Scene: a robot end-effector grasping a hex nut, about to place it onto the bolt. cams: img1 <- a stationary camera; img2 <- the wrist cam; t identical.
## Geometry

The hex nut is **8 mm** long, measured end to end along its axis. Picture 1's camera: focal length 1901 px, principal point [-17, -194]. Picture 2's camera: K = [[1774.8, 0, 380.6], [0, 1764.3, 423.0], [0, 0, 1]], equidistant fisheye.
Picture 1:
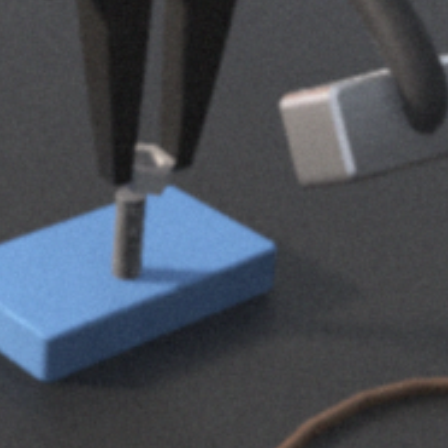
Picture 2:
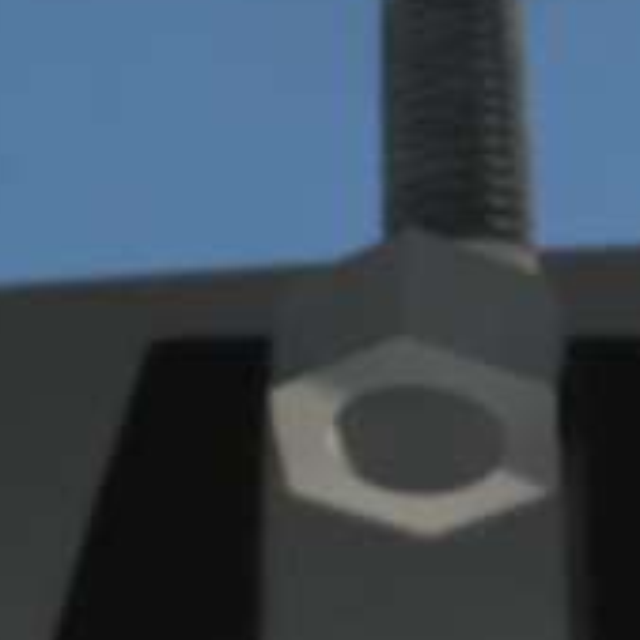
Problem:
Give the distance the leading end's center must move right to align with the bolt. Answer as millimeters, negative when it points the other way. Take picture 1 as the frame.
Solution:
-3

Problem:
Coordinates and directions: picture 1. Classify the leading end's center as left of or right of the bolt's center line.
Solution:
Right

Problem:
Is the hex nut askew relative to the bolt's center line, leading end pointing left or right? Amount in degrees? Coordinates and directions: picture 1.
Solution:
Left, 8.6 deg

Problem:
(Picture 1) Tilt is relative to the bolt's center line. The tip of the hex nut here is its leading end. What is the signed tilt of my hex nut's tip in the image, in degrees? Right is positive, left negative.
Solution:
-8.6°

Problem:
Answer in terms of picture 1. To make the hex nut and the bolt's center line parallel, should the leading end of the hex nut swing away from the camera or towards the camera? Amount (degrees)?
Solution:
Towards, 5.0 deg

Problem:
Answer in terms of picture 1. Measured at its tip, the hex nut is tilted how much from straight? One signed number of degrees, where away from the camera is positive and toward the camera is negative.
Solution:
+5.0°
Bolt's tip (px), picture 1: [131, 193]
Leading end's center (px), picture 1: [141, 181]
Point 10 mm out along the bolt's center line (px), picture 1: [134, 165]
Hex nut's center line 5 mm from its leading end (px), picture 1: [144, 167]
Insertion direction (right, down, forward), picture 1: [-0.04, 0.96, 0.27]
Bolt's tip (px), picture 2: [459, 282]
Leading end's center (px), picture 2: [424, 332]
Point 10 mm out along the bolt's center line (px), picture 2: [463, 420]
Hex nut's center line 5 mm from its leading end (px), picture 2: [420, 395]
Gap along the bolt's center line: 5 mm
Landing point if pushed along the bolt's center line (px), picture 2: [423, 267]
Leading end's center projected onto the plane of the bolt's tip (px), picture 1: [140, 194]

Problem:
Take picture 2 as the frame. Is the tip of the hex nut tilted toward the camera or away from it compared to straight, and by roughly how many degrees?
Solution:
Away from the camera, 9.5°
